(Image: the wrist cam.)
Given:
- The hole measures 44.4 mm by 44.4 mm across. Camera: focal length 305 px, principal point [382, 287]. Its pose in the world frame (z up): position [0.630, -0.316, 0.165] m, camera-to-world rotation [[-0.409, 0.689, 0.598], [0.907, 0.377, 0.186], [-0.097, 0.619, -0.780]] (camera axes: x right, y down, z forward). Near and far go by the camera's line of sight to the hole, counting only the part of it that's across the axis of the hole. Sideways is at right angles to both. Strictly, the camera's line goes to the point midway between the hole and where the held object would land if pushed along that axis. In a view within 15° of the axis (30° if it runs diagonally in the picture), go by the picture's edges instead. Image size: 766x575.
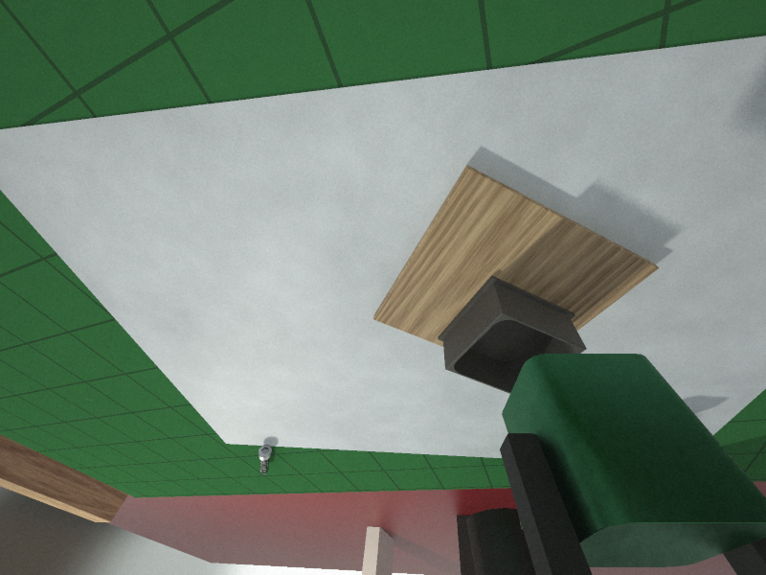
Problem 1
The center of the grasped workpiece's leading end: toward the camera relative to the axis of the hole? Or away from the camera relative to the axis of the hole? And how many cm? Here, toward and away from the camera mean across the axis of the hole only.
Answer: 1.26 cm toward

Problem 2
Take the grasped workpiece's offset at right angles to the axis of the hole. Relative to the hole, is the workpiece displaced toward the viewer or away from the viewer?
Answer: Toward the viewer

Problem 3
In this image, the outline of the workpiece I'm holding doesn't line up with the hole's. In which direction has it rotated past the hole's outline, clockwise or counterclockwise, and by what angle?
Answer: Counterclockwise, 24°.

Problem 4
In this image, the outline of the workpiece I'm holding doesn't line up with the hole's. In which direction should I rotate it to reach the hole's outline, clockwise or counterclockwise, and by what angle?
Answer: Clockwise, 24°.

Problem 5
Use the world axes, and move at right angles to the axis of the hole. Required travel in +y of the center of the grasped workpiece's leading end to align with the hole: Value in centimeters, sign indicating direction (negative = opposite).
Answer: -0.08

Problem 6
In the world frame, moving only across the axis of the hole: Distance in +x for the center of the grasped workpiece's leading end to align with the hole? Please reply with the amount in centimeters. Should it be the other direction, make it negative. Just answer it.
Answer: 2.13

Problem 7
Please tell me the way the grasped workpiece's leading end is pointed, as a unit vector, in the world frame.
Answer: [0.05, -0.09, -1.00]

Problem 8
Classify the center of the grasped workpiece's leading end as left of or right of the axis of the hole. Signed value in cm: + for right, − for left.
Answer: 1.73

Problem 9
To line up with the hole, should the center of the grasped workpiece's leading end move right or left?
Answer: Left

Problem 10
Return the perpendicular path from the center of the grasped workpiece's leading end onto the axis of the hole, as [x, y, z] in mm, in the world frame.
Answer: [21.3, -0.8, 0.0]

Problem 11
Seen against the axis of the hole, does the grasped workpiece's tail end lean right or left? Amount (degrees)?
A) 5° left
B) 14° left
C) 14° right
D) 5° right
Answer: D

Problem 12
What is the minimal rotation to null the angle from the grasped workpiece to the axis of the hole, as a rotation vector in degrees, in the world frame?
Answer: [5, 3, 0]

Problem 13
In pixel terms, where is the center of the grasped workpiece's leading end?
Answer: [567, 390]

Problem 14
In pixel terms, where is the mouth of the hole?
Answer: [511, 360]

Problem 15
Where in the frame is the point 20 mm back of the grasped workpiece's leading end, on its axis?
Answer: [596, 443]

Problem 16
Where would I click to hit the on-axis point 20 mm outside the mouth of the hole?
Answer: [522, 396]

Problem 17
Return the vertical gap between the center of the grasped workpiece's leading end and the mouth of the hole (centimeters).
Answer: 2.83

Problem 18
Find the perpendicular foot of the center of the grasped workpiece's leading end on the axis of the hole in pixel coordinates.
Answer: [527, 414]

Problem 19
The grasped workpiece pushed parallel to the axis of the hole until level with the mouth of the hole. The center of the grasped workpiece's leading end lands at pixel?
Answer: [544, 335]

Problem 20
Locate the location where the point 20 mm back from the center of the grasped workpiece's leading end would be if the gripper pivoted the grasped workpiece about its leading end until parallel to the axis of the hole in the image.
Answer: [590, 443]
